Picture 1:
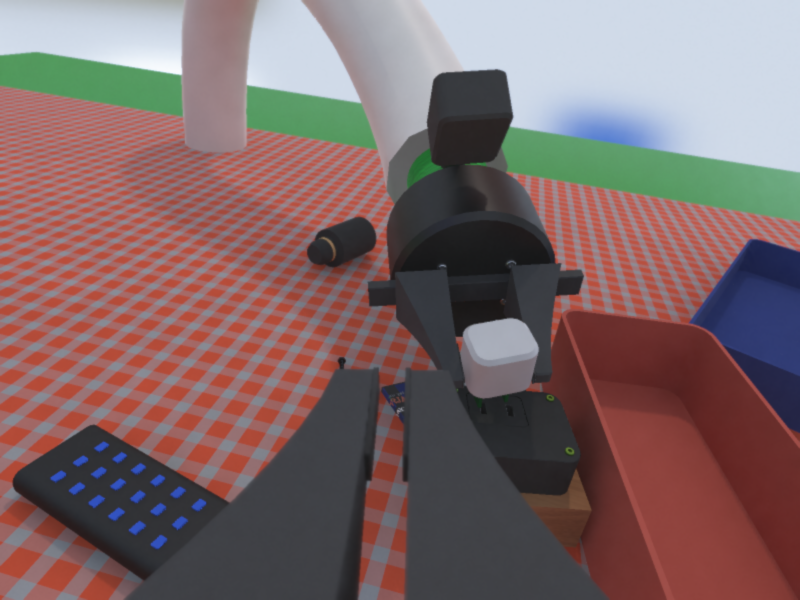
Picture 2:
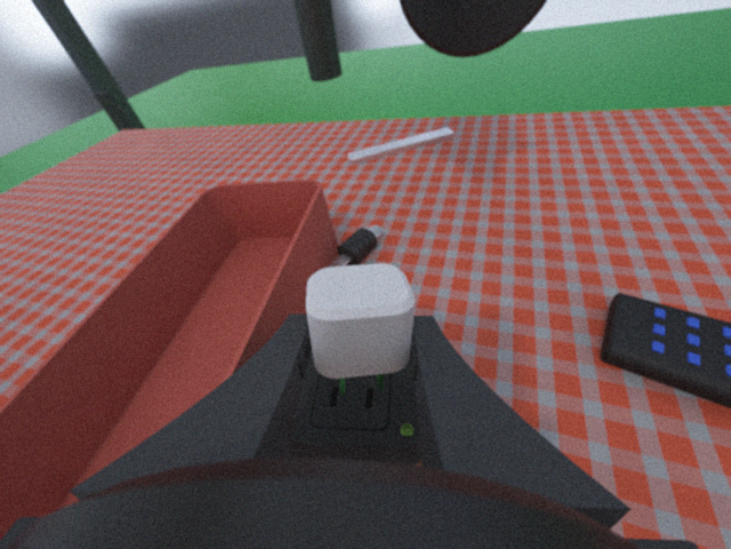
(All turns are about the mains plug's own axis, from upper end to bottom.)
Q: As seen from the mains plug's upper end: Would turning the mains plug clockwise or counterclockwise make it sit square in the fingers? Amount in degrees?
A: clockwise, 9°
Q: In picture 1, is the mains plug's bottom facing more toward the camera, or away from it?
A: away
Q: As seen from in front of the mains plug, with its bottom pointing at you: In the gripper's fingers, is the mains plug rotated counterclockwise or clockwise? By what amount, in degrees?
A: clockwise, 9°
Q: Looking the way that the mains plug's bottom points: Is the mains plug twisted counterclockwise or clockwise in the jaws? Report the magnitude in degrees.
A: counterclockwise, 9°
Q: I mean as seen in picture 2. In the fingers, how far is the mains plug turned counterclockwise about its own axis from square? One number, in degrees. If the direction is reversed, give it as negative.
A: 9
